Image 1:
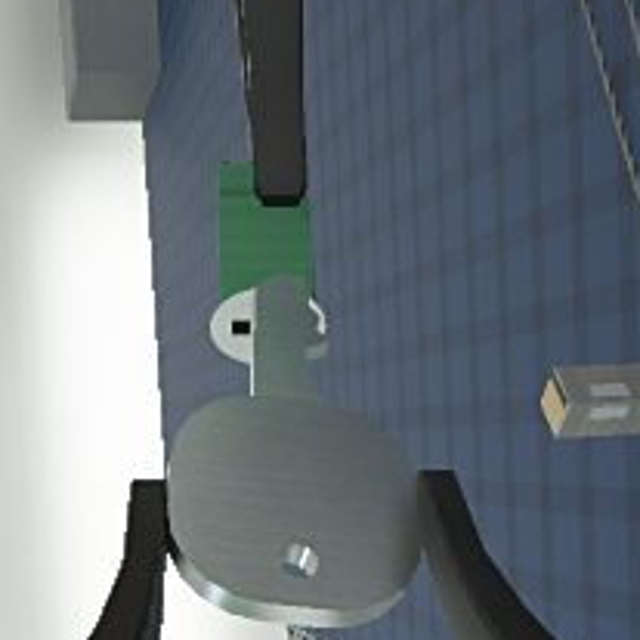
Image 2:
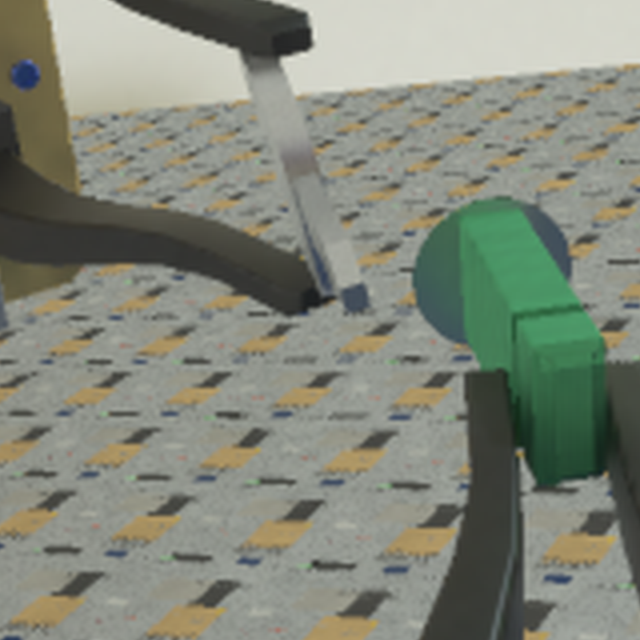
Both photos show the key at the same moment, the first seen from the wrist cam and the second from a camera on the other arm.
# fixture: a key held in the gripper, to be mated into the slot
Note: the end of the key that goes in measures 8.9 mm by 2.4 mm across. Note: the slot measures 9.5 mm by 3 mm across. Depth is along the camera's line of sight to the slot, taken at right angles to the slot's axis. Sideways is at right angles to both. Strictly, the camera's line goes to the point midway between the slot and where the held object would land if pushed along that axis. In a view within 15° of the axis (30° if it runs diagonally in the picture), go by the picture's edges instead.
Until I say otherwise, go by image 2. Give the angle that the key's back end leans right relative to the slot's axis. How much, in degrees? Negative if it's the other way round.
-2

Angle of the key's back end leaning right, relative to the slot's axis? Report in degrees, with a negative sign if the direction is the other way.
-2

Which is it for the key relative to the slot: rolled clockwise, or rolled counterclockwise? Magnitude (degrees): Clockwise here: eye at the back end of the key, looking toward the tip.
clockwise, 11 deg

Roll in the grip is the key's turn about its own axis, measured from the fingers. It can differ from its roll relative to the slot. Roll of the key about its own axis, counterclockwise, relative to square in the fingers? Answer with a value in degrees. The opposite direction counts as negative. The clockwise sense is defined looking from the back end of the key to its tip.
-11

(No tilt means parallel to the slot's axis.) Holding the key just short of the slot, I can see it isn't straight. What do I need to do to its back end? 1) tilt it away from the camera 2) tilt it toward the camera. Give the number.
1

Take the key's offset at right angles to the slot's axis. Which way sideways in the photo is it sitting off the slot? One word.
left
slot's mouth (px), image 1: (267, 327)
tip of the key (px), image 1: (289, 281)
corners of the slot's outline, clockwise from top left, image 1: (231, 320), (304, 319), (303, 334), (231, 335)
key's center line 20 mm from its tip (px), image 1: (291, 409)
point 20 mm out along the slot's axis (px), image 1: (274, 453)
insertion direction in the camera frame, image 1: [-0.04, -0.85, 0.52]
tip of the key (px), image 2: (355, 298)
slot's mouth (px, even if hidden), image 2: (493, 275)
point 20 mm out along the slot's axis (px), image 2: (450, 198)
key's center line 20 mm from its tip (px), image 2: (316, 215)
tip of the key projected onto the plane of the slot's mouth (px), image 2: (361, 314)
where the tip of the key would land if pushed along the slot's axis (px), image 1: (287, 259)

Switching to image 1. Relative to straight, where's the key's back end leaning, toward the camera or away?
It's leaning toward the camera.
